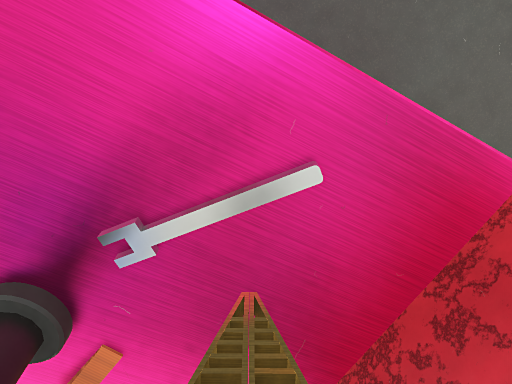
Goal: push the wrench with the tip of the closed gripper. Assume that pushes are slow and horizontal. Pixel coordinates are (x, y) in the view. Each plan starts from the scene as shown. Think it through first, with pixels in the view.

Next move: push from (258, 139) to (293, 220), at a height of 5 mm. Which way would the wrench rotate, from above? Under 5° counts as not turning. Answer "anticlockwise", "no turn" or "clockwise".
Center of mass: (200, 216)
Looking along the push, its line passes 71 mm left of the center of mass.
Pushing on the left turns it clockwise.
Answer: clockwise

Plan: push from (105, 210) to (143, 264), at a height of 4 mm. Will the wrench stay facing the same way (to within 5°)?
Center of mass: (200, 216)
Looking along the push, its line passes 70 mm right of the center of mass.
Pushing on the right turns it counterclockwise.
Answer: No.

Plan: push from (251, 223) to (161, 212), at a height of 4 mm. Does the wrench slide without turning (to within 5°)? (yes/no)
Center of mass: (200, 216)
Looking along the push, its line passes 2 mm left of the center of mass.
That leaves almost no lever to turn it.
Answer: yes

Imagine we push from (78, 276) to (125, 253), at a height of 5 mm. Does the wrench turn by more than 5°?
Center of mass: (200, 216)
The line of the push goes through the center of mass.
That leaves almost no lever to turn it.
Answer: No.

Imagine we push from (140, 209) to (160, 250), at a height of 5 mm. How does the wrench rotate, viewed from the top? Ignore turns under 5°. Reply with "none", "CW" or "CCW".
Center of mass: (200, 216)
Looking along the push, its line passes 45 mm right of the center of mass.
Pushing on the right turns it counterclockwise.
Answer: CCW
